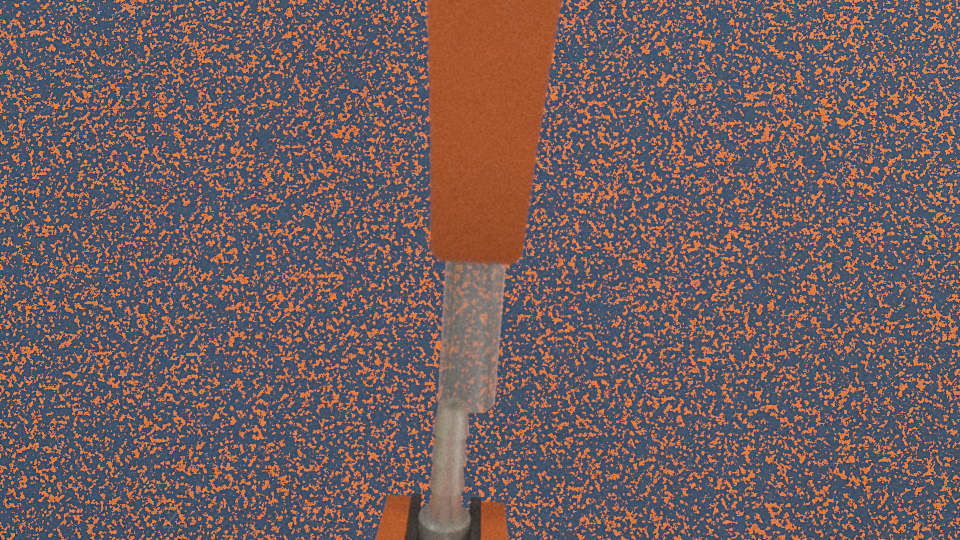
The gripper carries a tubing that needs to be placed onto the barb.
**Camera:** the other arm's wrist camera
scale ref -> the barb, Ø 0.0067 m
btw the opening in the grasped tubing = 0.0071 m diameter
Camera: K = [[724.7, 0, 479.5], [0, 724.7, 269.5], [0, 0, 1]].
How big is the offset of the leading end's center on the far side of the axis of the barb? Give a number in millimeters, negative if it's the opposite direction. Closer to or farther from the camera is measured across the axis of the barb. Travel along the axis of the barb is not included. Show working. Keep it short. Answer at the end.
Leading end at [466, 401], barb at [453, 404]
Gap along the axis ≈ 4.3 mm
Pushed straight on, it lands at [464, 424]
Its miss has a component of 18.8 px toward the camera
Scale that way ≈ 2.61 px/mm
Offset = 18.8 / 2.61 = 7.2 mm
=> -7.2
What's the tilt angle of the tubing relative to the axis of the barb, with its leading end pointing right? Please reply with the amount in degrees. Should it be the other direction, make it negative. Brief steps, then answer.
Leading end at [466, 401]
20 mm back along its center line: [473, 290]
If it were straight, that would be at [475, 290]
The difference has a component of 1.2 px left
At about 6.09 px/mm, that's 1.2 / 6.09 = 0.2 mm
Its tail end leans asin(0.2 / 20) = 1° that way, so its leading end points right
=> 1
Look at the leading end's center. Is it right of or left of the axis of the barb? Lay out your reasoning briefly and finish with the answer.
Leading end at [466, 401], barb at [453, 404]
Gap along the axis ≈ 4.3 mm
Pushed straight on, it lands at [464, 424]
Its miss has a component of 12.9 px right
Scale that way ≈ 5.61 px/mm
Offset = 12.9 / 5.61 = 2.3 mm
=> right
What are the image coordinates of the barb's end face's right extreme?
[467, 405]
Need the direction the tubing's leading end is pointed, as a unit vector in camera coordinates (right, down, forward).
[-0.07, 0.96, 0.28]
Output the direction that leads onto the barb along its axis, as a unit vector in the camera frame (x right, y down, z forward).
[-0.08, 0.96, 0.27]
